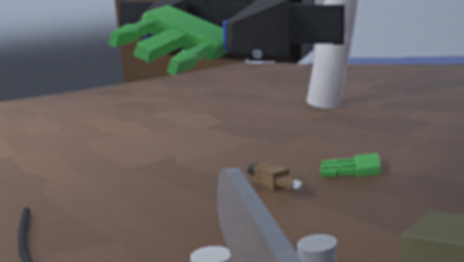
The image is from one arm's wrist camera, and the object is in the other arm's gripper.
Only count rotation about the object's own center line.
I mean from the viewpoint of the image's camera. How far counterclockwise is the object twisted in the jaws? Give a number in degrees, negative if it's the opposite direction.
-20.0

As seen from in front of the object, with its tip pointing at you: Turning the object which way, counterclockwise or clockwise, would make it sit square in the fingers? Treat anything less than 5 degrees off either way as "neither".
Counterclockwise

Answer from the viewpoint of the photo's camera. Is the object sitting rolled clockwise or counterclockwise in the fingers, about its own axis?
Clockwise
